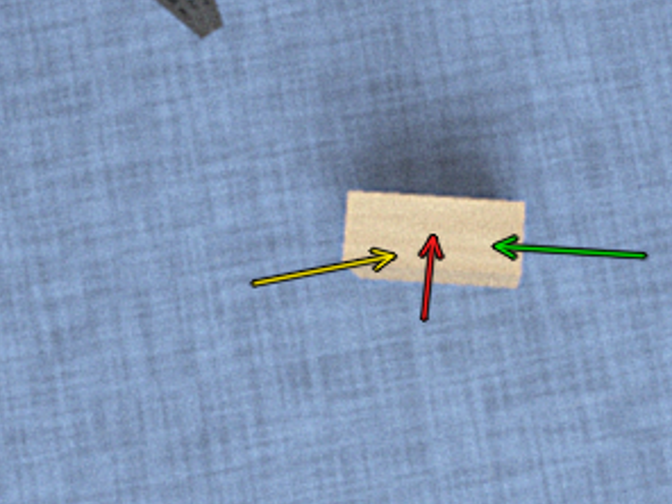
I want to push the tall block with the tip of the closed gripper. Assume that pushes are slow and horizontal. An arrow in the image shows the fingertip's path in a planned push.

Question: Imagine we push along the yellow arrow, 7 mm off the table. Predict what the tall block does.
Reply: It slides along with almost no turn.
